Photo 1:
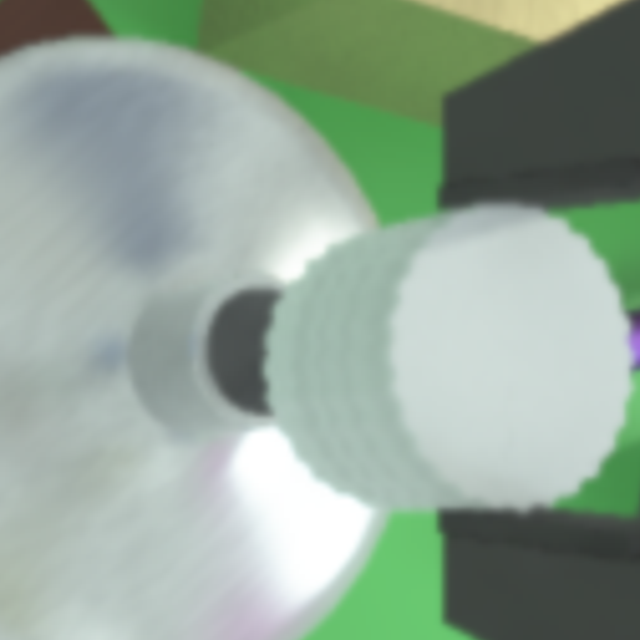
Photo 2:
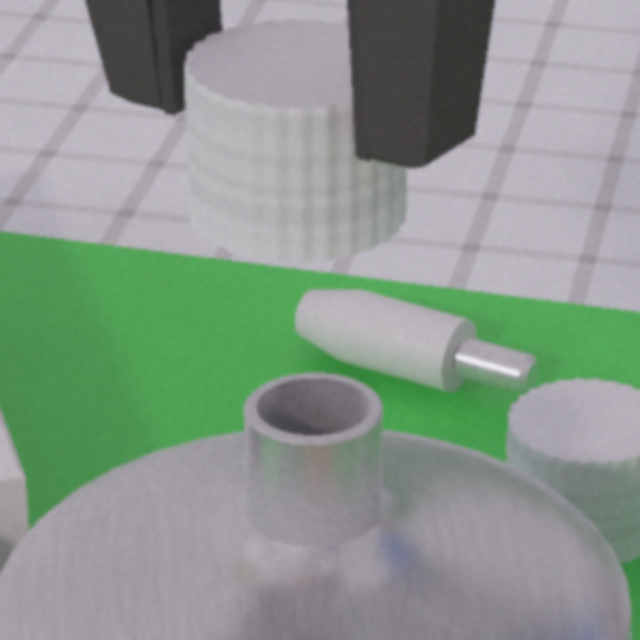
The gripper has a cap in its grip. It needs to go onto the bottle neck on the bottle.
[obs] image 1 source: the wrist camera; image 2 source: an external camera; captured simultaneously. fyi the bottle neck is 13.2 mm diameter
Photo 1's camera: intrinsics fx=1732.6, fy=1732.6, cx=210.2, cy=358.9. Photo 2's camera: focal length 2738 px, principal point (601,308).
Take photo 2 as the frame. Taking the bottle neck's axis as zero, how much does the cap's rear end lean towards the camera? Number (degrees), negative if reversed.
0
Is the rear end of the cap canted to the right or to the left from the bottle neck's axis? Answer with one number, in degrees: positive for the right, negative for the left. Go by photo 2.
0
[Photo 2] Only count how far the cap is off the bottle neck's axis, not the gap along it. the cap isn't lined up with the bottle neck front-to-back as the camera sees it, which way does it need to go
forward, toward the camera
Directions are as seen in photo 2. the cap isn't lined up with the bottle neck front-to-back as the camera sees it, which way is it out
back, away from the camera
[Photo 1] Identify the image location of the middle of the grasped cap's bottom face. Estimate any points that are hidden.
(382,370)
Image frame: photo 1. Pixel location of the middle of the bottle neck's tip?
(262,351)
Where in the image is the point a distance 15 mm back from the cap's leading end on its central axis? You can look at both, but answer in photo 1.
(516,355)
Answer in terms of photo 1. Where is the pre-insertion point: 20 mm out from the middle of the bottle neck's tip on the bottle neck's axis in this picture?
(405,330)
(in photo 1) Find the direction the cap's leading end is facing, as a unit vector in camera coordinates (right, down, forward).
[-0.49, 0.07, 0.87]
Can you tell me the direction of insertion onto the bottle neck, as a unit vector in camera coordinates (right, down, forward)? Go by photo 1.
[-0.49, 0.07, 0.87]
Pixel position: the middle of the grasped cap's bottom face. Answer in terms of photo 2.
(298,212)
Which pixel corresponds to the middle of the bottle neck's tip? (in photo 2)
(313,406)
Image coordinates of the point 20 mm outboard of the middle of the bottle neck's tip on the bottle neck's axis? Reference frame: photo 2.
(313,218)
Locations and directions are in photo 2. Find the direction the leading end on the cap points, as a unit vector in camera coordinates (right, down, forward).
[-0.05, 0.88, 0.48]
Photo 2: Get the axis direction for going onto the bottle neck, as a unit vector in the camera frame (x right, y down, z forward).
[-0.05, 0.88, 0.48]
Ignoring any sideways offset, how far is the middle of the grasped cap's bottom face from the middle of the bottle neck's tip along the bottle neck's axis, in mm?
19 mm
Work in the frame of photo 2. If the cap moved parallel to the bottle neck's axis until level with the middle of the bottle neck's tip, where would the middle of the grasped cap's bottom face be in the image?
(299,391)
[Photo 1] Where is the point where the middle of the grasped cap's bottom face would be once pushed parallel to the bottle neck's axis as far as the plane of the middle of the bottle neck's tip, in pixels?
(247,385)
